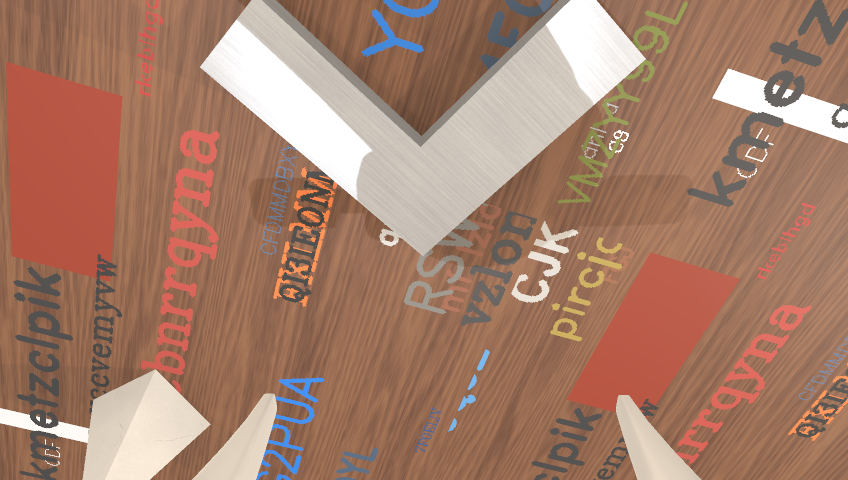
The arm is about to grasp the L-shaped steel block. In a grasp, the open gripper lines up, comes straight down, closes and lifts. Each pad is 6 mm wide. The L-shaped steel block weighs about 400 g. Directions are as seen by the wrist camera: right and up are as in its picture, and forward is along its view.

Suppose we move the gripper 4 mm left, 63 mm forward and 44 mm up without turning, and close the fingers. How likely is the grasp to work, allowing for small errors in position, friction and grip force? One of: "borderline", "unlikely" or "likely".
unlikely

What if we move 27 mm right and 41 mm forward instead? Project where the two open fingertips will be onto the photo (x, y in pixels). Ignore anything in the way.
(390, 366) and (659, 367)
